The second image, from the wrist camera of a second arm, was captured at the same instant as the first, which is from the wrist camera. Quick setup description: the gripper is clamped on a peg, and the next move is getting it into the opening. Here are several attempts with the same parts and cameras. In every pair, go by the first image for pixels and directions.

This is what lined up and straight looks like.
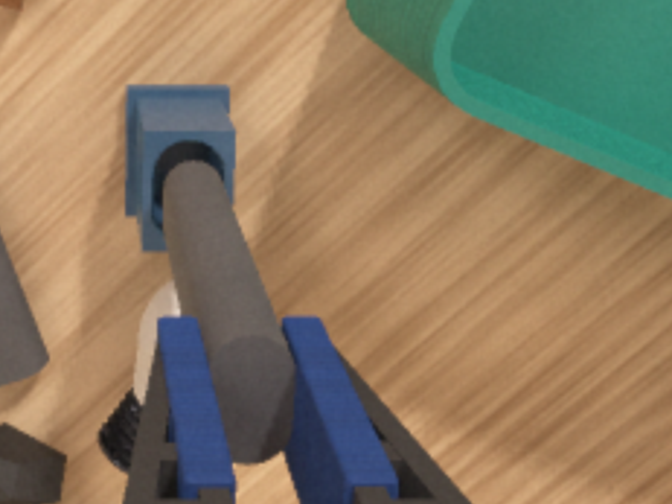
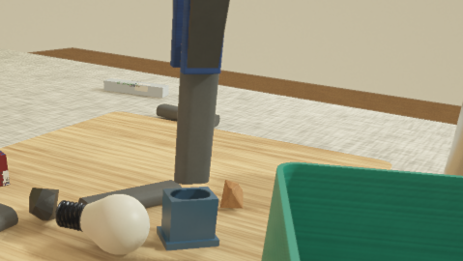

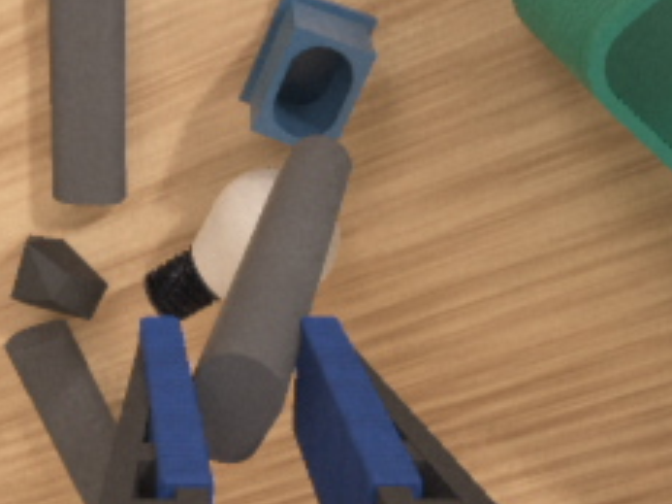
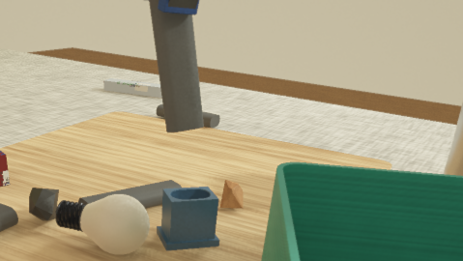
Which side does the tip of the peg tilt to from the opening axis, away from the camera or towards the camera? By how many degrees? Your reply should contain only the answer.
2° towards

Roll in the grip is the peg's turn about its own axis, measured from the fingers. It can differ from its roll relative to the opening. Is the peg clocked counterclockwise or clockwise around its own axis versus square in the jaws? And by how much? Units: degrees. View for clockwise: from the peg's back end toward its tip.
20° clockwise

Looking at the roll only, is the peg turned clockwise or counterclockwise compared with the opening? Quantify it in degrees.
3° clockwise

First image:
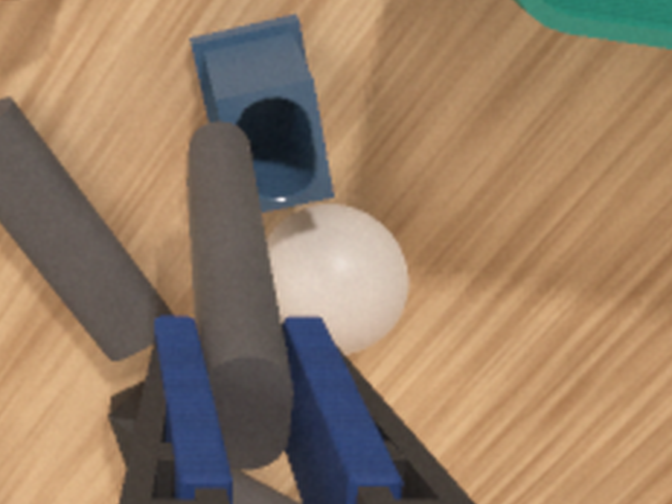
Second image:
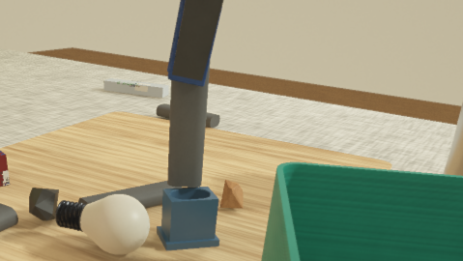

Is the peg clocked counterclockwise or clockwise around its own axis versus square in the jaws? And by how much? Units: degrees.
0°

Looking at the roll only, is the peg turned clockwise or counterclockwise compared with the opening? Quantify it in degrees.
14° clockwise

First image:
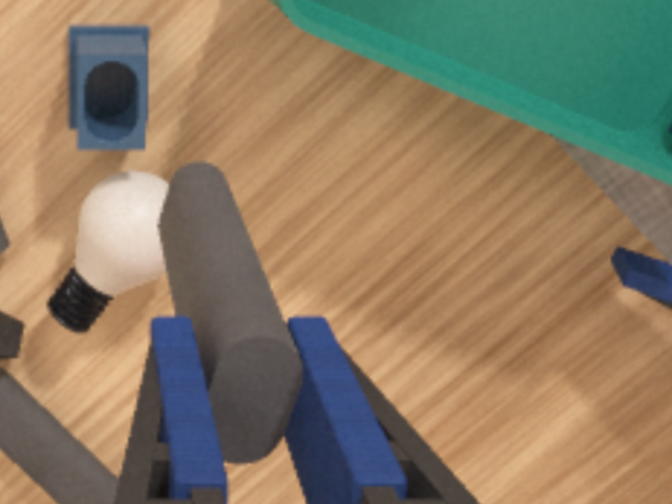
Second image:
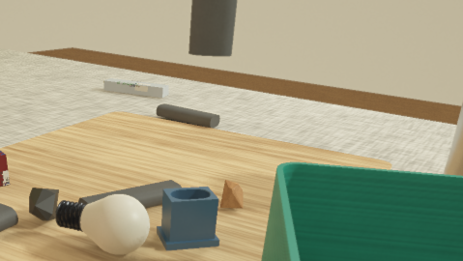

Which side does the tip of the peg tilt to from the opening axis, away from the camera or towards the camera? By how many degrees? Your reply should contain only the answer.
0°

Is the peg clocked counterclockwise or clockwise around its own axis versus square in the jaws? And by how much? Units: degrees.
15° clockwise

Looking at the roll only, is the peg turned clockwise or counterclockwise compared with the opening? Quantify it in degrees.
15° clockwise
